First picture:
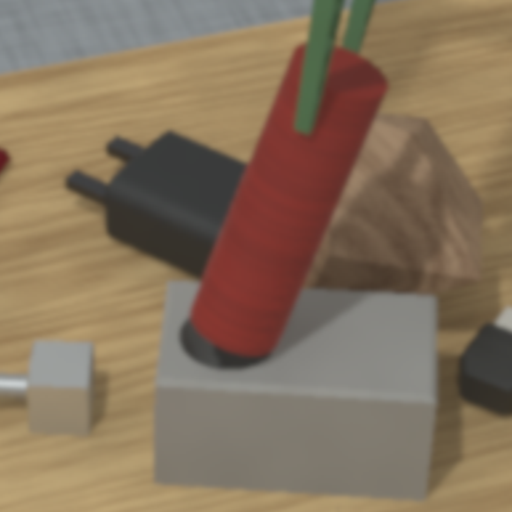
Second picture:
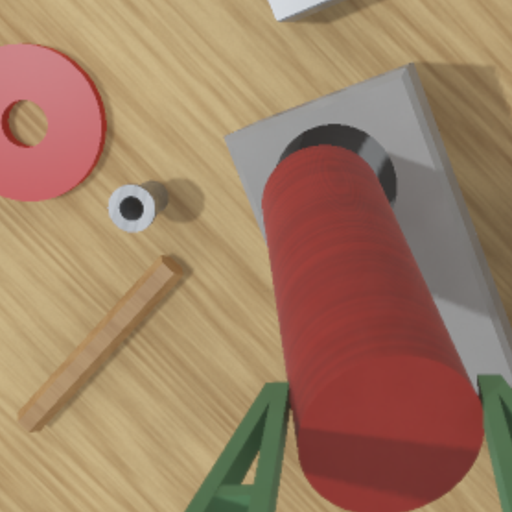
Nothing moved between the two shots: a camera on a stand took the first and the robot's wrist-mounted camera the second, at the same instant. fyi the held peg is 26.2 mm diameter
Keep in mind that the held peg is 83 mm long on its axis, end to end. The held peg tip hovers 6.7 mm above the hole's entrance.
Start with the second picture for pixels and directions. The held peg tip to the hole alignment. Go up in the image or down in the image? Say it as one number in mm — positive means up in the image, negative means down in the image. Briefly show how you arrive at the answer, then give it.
Tip at (322,202), hole at (335,186)
Gap along the axis ≈ 6.7 mm
Pushed straight in, it lands at (326,197)
Its miss has a component of 11.2 px down in the image
Scale that way ≈ 4.44 px/mm
Offset = 11.2 / 4.44 = 2.5 mm
Answer: 2.5
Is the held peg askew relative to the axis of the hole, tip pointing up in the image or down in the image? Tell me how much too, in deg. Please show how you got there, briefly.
Tip at (322,202)
50 mm back along its center line: (356,317)
If it were straight, that would be at (281,255)
The difference has a component of 64.6 px down in the image
At about 5.84 px/mm, that's 64.6 / 5.84 = 11.1 mm
Its tail end leans asin(11.1 / 50) = 13° that way, so its tip points up in the image
Answer: Up, 13°
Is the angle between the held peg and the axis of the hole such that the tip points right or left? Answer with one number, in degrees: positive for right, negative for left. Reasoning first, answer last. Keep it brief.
Tip at (322,202)
50 mm back along its center line: (356,317)
If it were straight, that would be at (281,255)
The difference has a component of 71.8 px right
At about 5.95 px/mm, that's 71.8 / 5.95 = 12.1 mm
Its tail end leans asin(12.1 / 50) = 14° that way, so its tip points left
Answer: -14
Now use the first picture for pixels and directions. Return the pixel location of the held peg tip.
(234,325)
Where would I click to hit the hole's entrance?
(228,336)
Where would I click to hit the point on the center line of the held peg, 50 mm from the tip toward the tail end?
(296,176)
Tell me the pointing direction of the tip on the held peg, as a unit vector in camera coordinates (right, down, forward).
[-0.31, 0.78, 0.54]
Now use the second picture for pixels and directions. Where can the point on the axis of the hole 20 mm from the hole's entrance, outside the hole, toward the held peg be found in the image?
(323,201)
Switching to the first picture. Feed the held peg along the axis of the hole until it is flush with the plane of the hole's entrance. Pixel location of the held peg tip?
(234,343)
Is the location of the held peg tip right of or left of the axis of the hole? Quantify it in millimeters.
Right, 1.5 mm
